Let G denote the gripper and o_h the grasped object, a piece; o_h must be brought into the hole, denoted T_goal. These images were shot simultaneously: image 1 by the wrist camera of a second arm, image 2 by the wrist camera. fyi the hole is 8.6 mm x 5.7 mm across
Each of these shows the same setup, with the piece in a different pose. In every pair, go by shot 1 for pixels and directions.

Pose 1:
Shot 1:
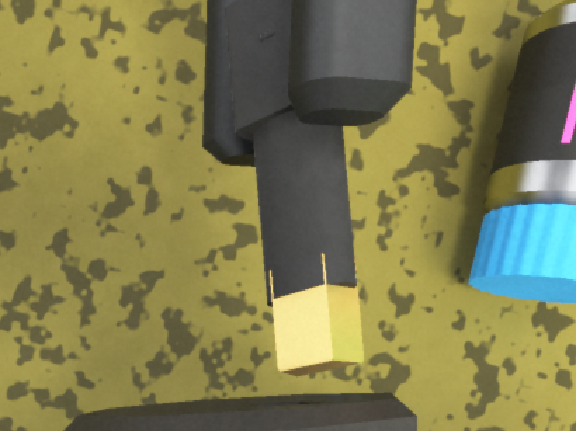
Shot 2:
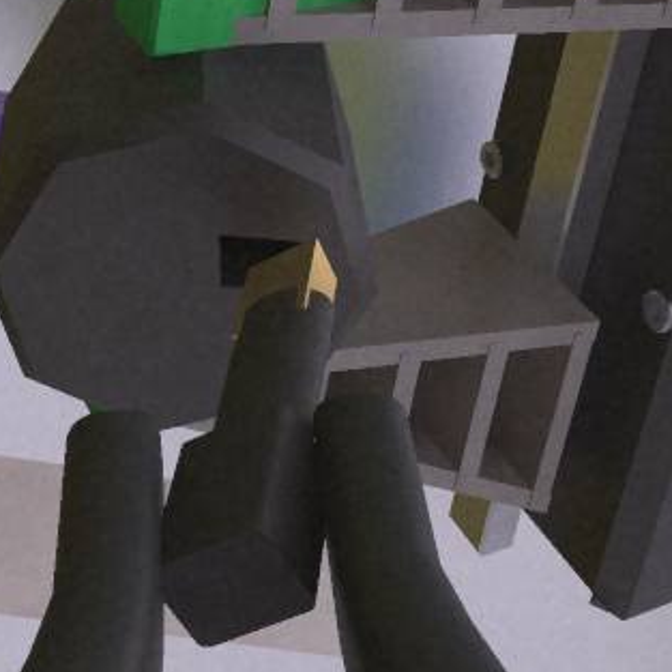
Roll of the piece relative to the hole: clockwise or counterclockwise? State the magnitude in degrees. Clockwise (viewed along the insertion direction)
Counterclockwise, 41 degrees

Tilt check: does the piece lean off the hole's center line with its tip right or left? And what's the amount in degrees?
Right, 3 degrees

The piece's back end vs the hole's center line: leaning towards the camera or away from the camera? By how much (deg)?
Away, 11 degrees

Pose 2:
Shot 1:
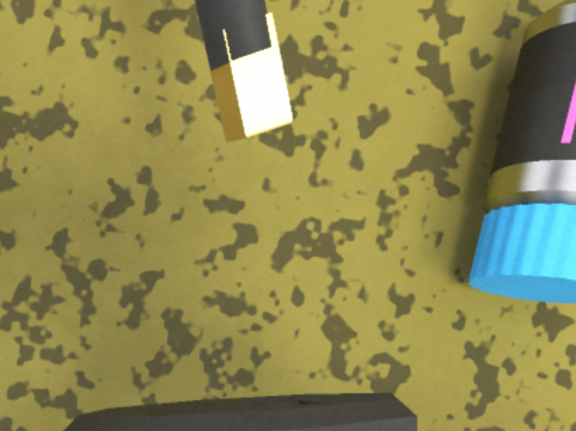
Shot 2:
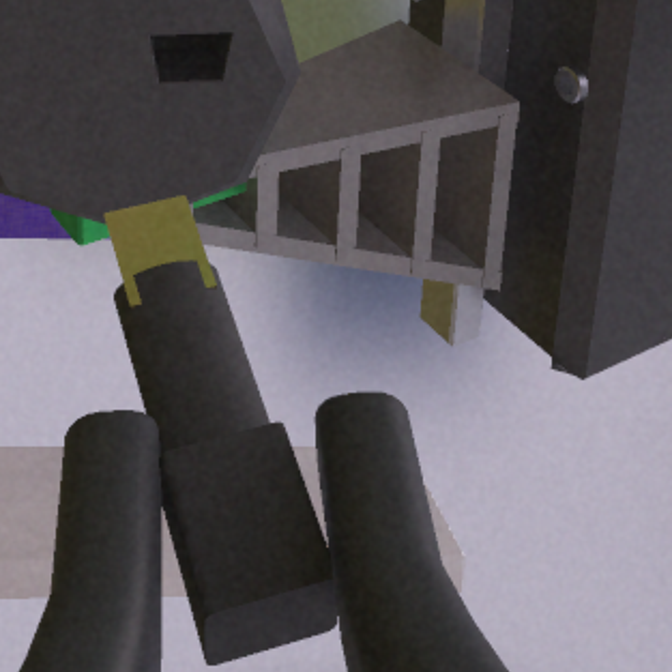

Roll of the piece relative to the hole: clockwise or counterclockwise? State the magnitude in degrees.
Counterclockwise, 4 degrees

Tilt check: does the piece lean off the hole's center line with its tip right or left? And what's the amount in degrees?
Right, 10 degrees

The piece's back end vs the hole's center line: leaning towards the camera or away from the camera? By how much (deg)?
Towards, 15 degrees

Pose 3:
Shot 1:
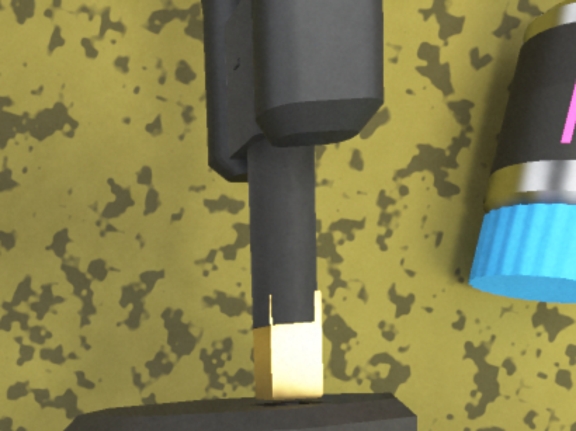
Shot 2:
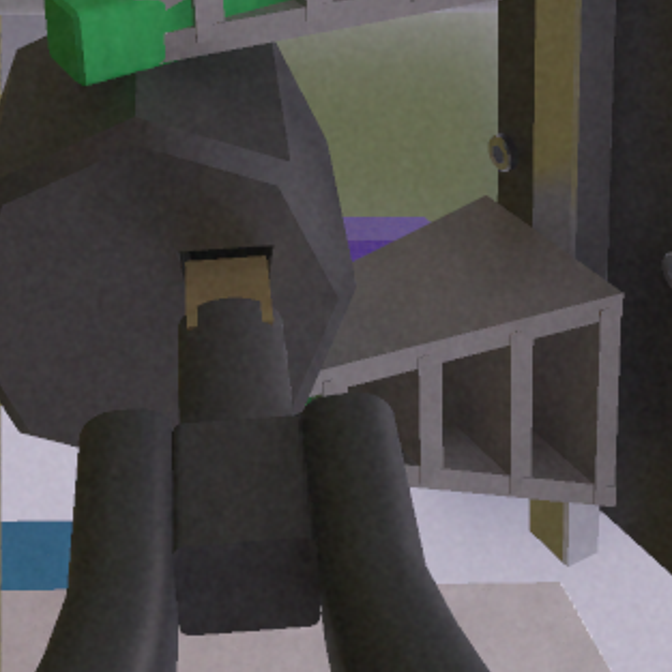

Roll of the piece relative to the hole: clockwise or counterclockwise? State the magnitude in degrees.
0 degrees

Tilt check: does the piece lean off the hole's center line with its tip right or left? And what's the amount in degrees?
0 degrees

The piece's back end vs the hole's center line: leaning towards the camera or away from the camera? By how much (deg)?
0 degrees

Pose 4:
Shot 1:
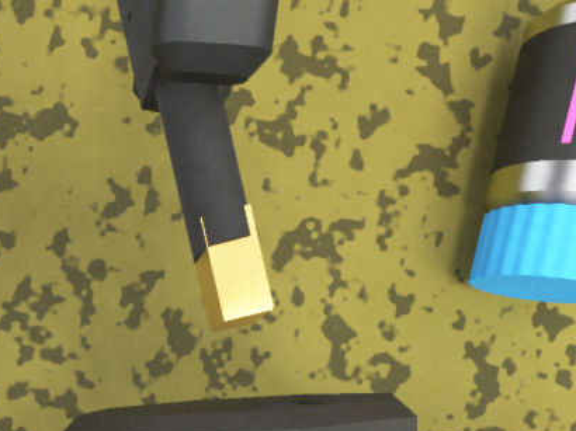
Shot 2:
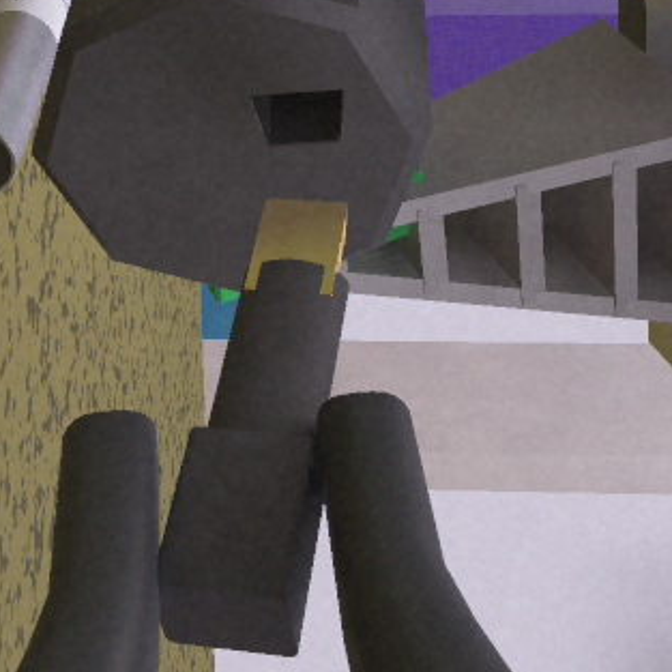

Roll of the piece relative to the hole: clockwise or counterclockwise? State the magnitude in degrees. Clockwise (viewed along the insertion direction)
0 degrees

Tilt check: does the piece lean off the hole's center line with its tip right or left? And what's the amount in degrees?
Right, 11 degrees

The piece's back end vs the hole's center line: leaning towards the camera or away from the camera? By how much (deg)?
Away, 6 degrees

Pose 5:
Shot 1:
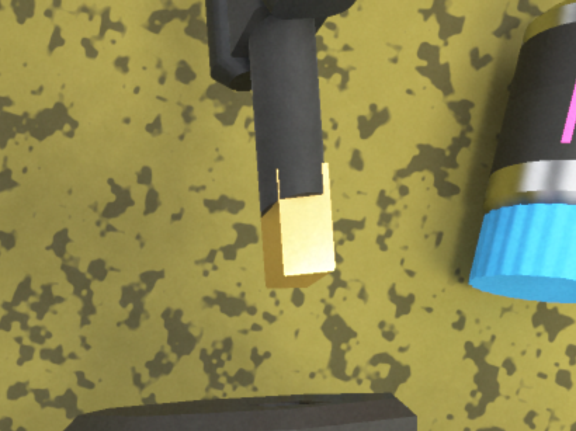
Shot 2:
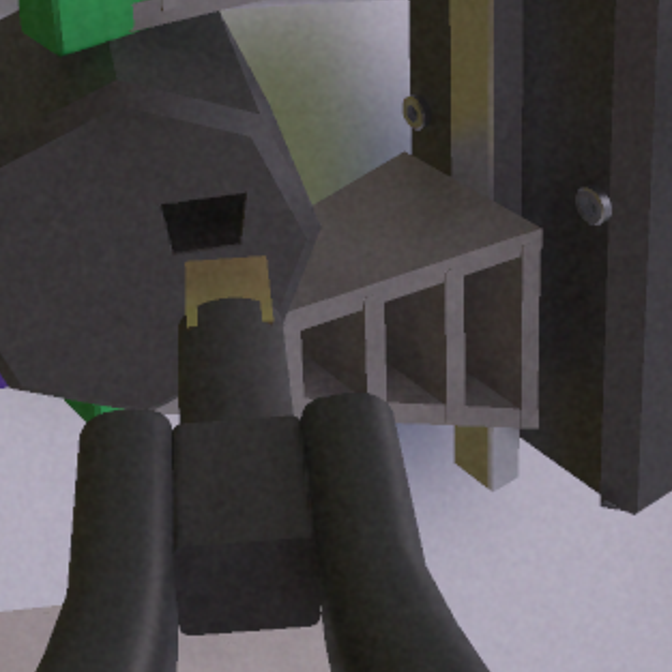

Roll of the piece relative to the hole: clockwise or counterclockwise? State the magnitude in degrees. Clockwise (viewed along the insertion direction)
0 degrees

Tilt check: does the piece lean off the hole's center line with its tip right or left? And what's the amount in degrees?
Right, 2 degrees

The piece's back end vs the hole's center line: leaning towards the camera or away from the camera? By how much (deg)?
Away, 7 degrees
